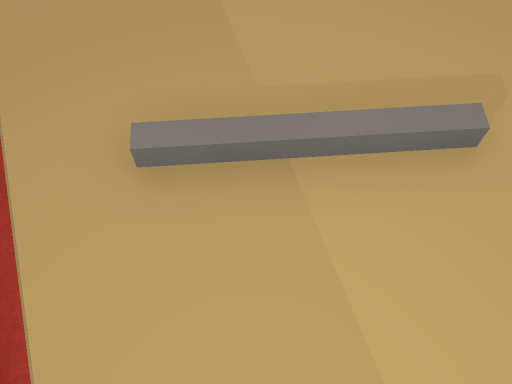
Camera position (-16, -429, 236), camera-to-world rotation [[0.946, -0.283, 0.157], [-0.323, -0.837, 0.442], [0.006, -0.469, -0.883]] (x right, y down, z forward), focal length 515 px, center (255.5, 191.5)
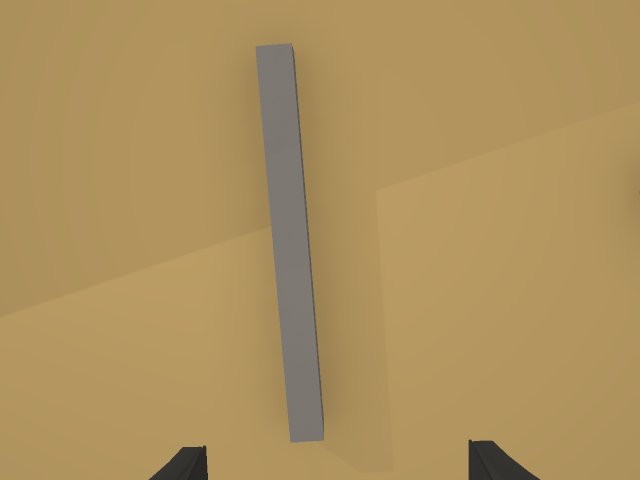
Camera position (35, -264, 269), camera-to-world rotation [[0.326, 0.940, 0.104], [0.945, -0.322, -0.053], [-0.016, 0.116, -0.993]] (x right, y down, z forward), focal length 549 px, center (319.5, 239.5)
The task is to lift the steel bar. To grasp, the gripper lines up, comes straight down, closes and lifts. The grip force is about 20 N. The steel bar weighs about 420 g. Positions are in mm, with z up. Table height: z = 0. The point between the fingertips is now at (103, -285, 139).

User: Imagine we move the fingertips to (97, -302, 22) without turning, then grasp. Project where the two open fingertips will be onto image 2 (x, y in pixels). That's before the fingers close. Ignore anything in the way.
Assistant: (225, 331) and (366, 328)

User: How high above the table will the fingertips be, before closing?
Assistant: 22 mm

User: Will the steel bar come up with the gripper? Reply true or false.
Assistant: false

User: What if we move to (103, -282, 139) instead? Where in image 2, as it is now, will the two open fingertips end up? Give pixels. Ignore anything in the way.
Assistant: (219, 461) and (481, 456)

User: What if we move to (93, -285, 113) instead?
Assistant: (214, 388) and (435, 383)

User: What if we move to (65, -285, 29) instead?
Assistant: (232, 258) and (379, 254)

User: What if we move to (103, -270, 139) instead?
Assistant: (262, 447) and (525, 442)
